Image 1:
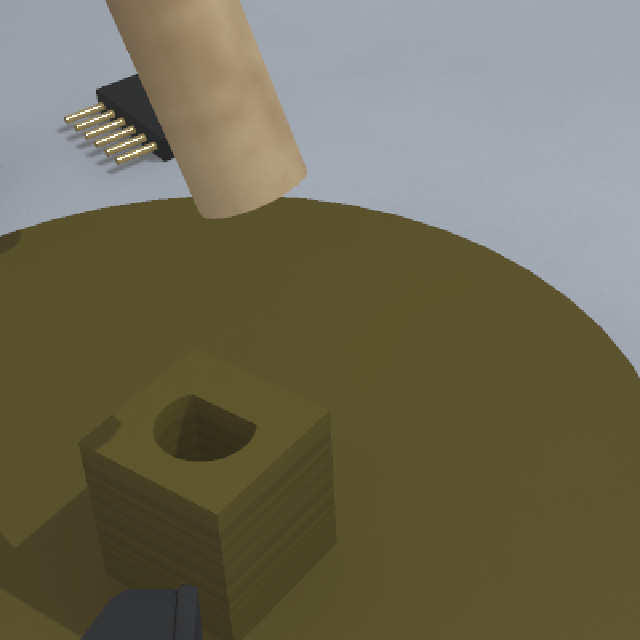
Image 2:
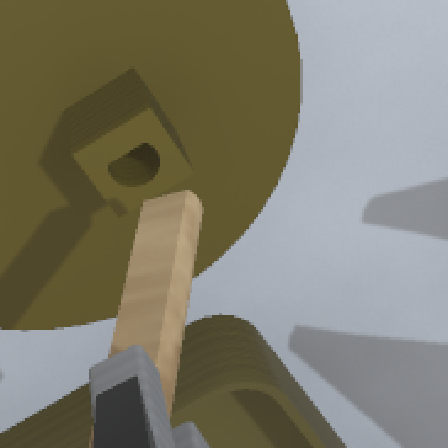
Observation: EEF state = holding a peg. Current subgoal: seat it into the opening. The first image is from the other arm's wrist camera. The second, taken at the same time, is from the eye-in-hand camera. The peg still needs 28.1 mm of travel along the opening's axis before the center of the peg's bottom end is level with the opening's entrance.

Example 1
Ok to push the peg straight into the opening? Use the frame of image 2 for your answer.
No. Tilt the peg's back end 21.2 deg right and 6.7 deg to the near side, pivoting on its leading end. Turn it 2.1 deg counterclockwise, as seen from its back end. Shift the peg 4.2 mm left and 5.8 mm to the far side. Then guide it straight in.
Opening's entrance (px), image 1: (204,425)
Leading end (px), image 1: (253,189)
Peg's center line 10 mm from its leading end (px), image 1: (210,87)
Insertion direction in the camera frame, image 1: [0.05, 0.73, 0.68]
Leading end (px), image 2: (172,207)
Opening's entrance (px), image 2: (134,164)
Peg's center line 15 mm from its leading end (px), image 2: (160,269)
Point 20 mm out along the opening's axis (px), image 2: (151,216)
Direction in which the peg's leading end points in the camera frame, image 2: [0.23, -0.63, 0.74]
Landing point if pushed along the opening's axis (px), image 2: (145,134)
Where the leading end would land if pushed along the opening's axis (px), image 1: (273,420)
